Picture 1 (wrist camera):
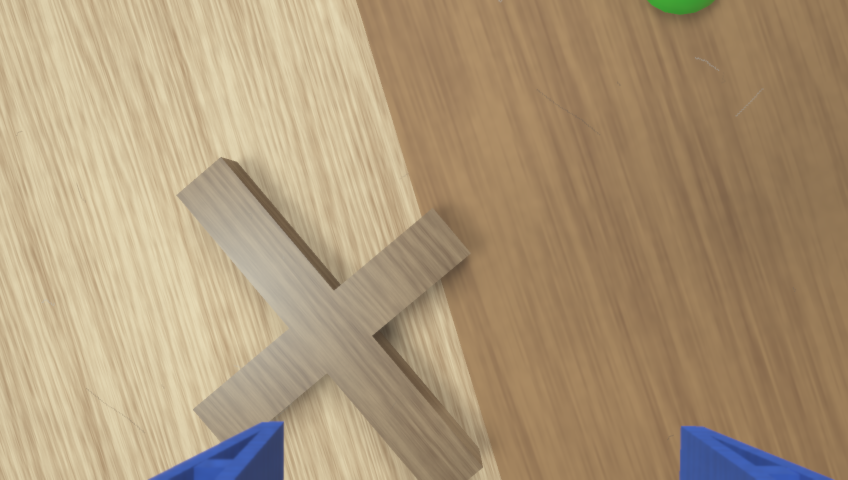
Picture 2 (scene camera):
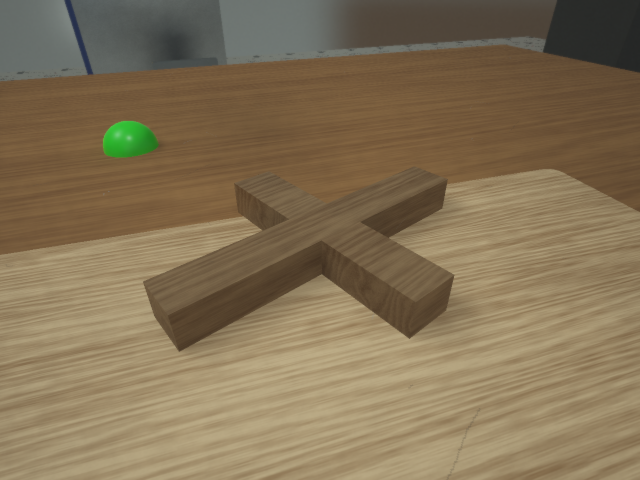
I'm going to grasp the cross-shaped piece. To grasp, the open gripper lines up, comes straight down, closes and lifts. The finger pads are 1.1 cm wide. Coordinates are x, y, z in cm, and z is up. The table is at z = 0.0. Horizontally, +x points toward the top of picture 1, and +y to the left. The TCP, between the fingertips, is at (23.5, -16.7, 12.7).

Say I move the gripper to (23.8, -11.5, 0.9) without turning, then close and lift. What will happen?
It's held firmly, and lifts cleanly.

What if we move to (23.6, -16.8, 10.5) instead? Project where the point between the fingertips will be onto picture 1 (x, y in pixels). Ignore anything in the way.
(478, 412)

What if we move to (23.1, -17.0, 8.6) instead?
(479, 405)

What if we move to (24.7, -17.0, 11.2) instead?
(487, 372)

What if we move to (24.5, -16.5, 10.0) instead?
(463, 367)

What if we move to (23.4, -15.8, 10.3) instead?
(432, 416)
